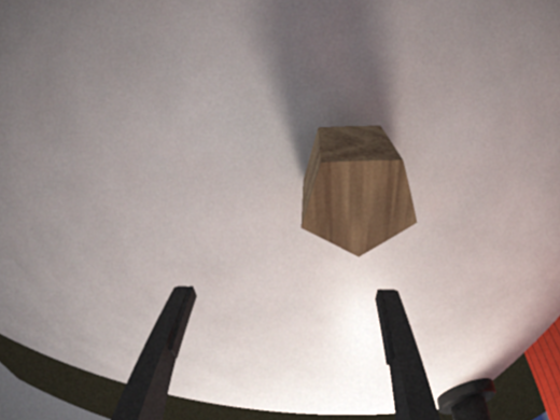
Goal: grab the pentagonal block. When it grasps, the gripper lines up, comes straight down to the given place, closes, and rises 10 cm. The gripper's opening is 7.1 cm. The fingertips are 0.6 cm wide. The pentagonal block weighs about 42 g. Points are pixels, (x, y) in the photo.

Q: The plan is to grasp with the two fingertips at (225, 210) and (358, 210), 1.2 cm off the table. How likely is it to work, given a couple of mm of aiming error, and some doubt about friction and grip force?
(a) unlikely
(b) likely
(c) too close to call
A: a
